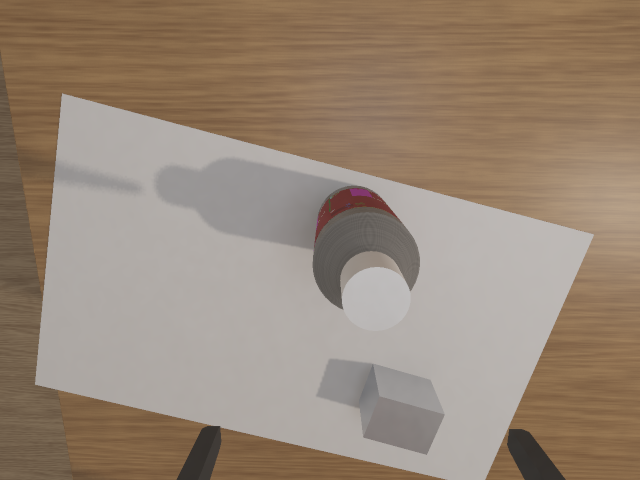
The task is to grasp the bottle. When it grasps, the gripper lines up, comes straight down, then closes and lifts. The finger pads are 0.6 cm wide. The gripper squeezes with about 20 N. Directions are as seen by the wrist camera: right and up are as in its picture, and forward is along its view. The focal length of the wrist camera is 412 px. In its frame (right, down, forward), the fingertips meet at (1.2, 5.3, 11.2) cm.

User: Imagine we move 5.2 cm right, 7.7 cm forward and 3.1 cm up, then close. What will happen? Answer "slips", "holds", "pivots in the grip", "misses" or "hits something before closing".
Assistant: hits something before closing

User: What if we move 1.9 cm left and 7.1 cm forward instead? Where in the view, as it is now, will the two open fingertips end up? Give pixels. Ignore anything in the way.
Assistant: (215, 359) and (391, 360)
